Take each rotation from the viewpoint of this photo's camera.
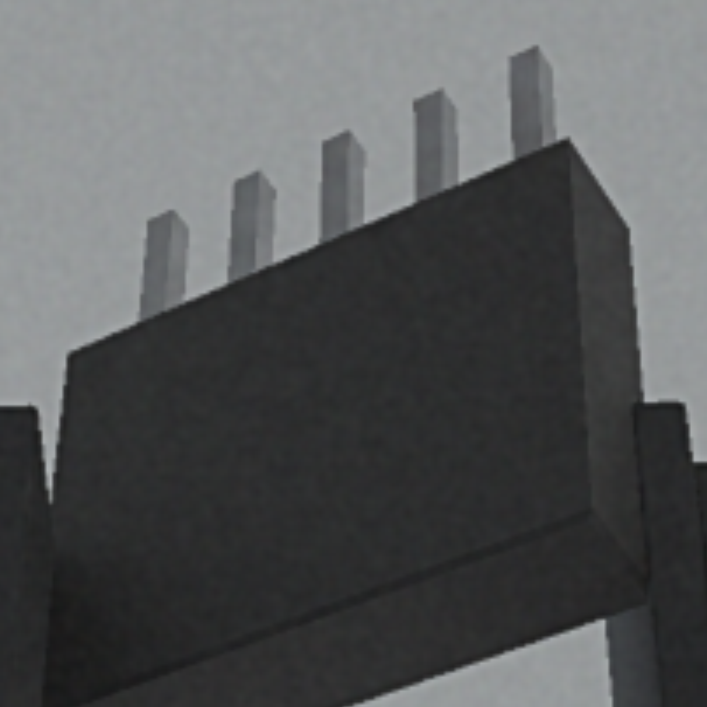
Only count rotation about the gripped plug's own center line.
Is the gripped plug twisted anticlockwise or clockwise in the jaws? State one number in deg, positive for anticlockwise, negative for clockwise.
30.1
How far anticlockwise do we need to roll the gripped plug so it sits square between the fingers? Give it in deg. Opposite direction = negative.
-30.1
